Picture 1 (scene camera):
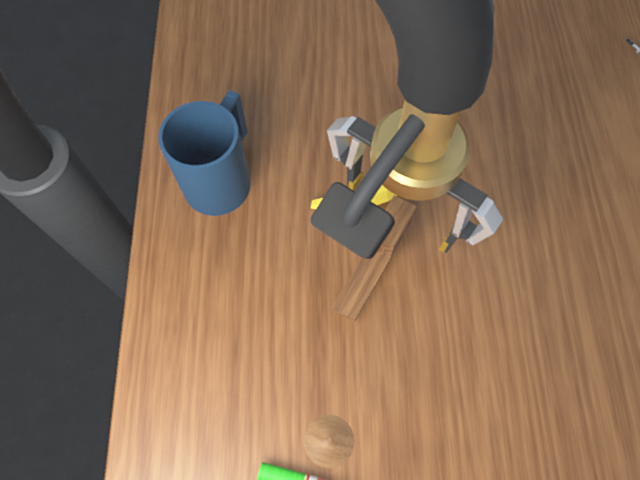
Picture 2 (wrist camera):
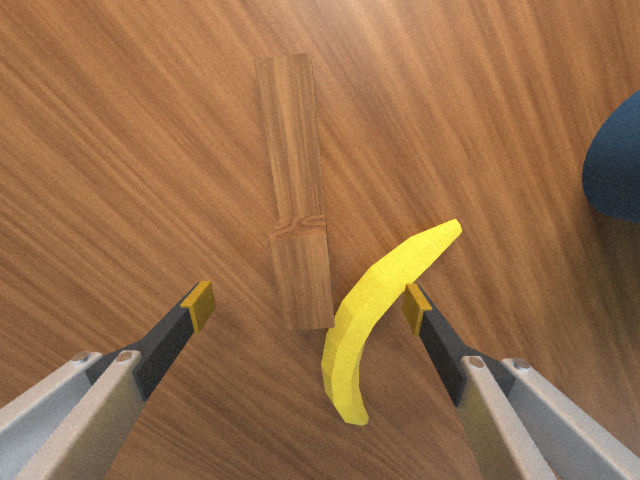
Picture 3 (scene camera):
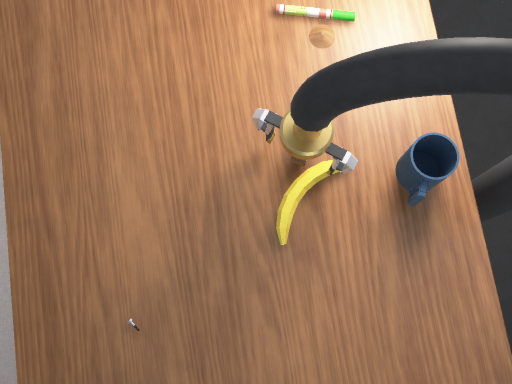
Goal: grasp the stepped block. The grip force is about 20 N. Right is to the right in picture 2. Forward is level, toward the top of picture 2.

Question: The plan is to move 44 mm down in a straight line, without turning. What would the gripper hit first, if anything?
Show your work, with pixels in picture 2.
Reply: Path of the gripper's tip: (308, 295) to (311, 259)
Height above the table: 27 mm to -17 mm
After 6 mm, a finger hits the banana at (401, 292).
Answer: The banana
